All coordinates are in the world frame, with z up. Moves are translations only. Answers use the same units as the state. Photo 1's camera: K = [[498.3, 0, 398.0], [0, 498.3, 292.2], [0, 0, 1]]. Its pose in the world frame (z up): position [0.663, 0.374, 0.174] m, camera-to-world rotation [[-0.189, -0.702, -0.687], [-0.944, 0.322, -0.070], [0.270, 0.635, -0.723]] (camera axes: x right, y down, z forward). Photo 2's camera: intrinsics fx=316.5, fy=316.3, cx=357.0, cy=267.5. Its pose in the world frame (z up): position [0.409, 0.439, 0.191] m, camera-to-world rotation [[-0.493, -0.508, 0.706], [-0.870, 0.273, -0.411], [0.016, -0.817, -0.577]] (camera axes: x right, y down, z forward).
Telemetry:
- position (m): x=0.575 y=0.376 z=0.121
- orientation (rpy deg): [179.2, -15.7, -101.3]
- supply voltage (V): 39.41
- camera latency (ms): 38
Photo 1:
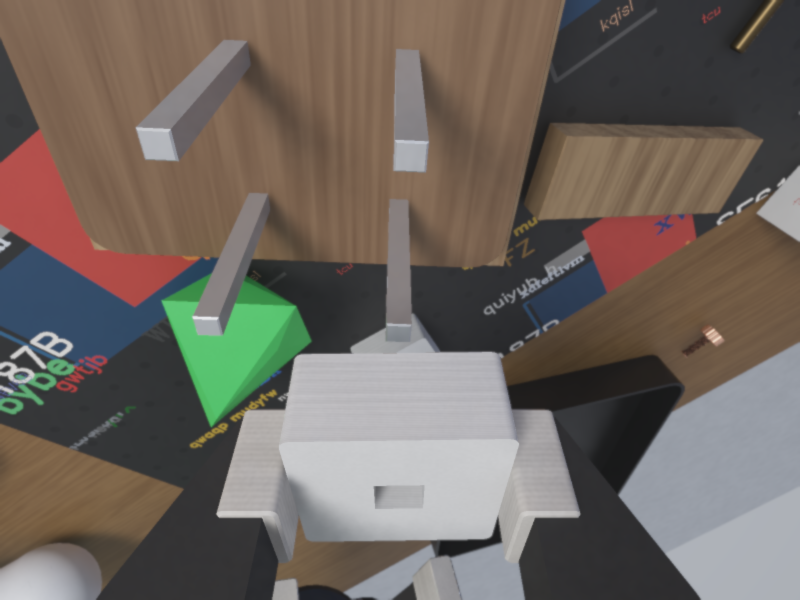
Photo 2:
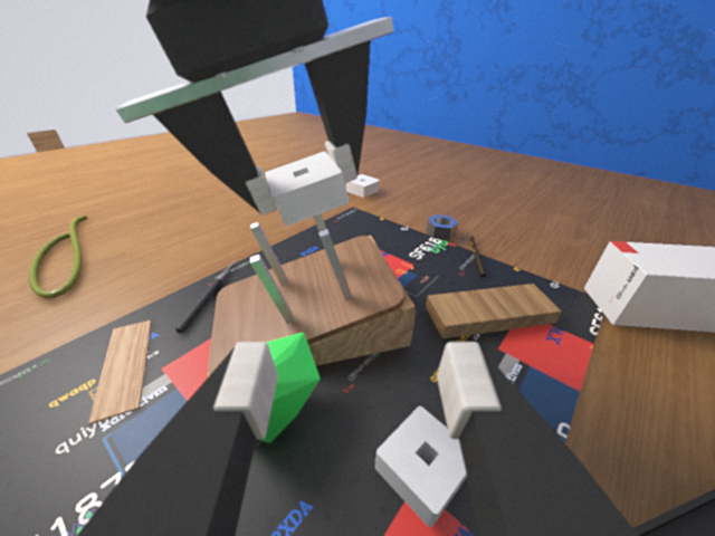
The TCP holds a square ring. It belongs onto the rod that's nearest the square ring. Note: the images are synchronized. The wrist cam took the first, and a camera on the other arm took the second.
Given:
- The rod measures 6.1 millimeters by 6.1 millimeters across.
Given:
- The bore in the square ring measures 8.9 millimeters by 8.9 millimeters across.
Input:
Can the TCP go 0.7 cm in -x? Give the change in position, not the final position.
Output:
x=-0.007 y=0.000 z=0.000
